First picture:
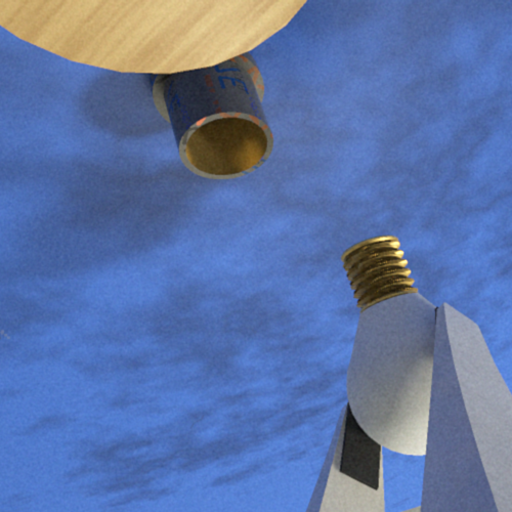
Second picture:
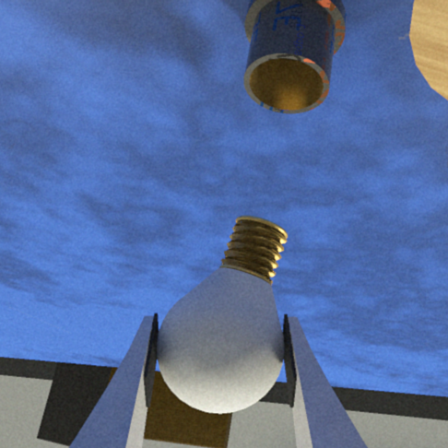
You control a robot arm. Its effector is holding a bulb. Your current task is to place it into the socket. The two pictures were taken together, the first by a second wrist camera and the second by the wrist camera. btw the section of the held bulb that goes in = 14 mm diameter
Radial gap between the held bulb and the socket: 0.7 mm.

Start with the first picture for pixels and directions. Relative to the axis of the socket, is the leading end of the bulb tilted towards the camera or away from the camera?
Towards

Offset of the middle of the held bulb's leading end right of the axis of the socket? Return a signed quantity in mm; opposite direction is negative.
+20.1

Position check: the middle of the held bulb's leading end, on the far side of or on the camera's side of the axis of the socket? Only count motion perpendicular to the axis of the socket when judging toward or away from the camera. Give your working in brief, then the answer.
The first picture: leading end at (369, 247), socket at (227, 147)
The second picture: leading end at (262, 226), socket at (286, 85)
Let g be the gap along the axis, d the offset away from the first picture's camera, and s the offset to the right in the first picture
s ≈ 20.1 mm
In the first picture it looks 27.5 mm out along the axis: 0.73 g + 0.68 d - 0.07 s = 27.5
In the second picture it looks -0.6 mm across the axis (right is positive): -0.65 d + 0.76 s = -0.6
Solving: g = 16.8 mm, d = 24.4 mm
Answer: Far side

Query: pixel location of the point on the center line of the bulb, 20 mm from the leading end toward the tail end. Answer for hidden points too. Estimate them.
(399, 331)

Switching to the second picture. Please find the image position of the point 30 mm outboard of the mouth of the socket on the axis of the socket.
(266, 212)

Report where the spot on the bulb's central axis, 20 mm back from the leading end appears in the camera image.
(236, 301)

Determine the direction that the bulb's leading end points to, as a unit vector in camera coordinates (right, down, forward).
[0.32, -0.93, 0.19]

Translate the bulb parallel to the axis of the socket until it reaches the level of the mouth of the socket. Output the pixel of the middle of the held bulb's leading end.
(271, 168)

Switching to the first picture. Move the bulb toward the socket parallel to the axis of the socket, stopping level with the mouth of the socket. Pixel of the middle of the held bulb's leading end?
(345, 190)
